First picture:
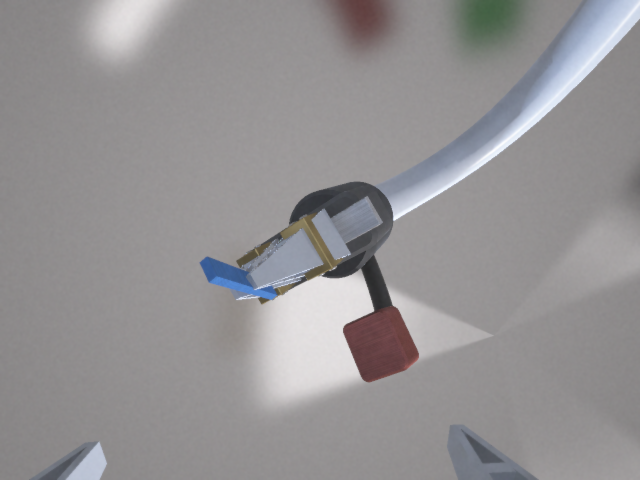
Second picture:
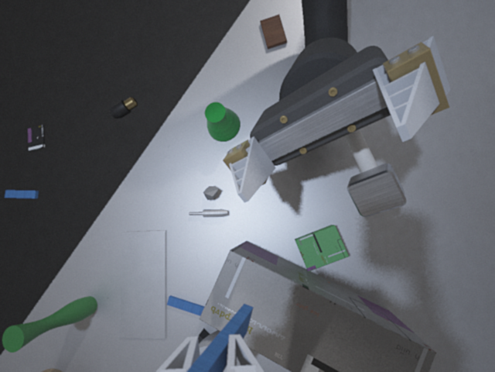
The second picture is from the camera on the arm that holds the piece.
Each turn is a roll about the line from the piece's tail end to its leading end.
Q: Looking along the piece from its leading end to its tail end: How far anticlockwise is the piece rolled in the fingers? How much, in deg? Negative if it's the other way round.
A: 18

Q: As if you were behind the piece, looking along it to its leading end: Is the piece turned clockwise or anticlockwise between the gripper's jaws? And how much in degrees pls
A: Clockwise, 18°
